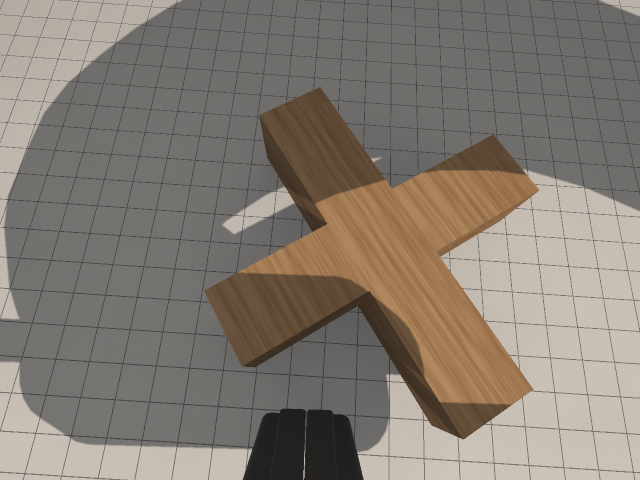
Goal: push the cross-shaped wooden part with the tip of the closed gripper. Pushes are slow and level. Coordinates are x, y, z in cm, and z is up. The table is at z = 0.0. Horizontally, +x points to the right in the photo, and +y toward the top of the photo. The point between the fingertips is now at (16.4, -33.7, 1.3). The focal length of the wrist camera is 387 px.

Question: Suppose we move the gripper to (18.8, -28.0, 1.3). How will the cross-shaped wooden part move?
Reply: It slides along with almost no turn.
